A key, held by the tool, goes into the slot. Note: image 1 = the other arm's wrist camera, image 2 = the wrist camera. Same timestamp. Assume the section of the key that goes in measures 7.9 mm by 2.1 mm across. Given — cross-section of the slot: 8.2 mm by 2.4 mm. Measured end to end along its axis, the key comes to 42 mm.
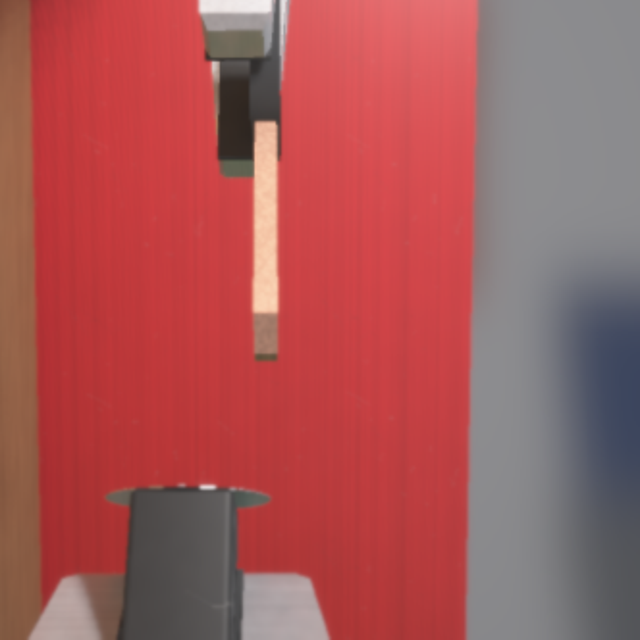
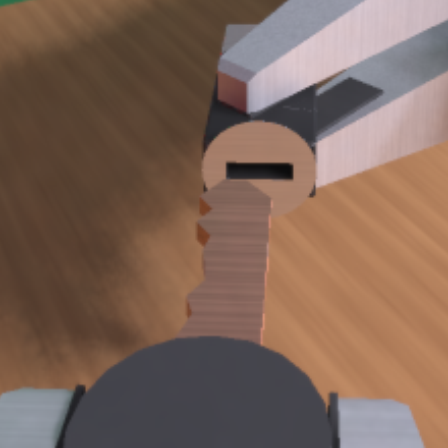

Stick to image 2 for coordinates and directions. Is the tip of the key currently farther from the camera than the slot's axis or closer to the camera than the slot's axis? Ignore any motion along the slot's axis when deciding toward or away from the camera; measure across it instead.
closer
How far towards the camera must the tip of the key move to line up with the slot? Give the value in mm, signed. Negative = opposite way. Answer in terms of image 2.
-6
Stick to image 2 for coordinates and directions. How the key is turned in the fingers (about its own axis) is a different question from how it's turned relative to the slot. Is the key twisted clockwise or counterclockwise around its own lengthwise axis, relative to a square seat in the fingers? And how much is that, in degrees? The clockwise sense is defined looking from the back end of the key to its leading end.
0 deg
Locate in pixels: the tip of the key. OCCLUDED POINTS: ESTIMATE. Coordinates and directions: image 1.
(266, 357)
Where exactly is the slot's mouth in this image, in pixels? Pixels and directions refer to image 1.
(188, 499)
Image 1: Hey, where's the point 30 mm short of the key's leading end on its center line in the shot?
(266, 90)
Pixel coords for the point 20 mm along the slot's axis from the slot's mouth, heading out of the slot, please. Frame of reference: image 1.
(197, 278)
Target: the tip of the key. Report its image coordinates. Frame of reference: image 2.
(235, 188)
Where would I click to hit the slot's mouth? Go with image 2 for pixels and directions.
(259, 170)
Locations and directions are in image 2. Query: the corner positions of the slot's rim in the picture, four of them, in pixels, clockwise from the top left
(225, 161), (293, 163), (293, 179), (225, 178)
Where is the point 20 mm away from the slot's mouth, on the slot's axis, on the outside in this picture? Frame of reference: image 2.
(248, 284)
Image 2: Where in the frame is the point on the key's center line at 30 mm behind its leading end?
(202, 425)
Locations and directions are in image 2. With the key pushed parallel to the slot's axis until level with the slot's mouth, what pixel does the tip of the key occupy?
(243, 124)
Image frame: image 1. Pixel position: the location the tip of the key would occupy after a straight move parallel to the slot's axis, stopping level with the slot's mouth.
(266, 502)
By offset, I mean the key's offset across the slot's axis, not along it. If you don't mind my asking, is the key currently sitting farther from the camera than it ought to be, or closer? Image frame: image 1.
farther
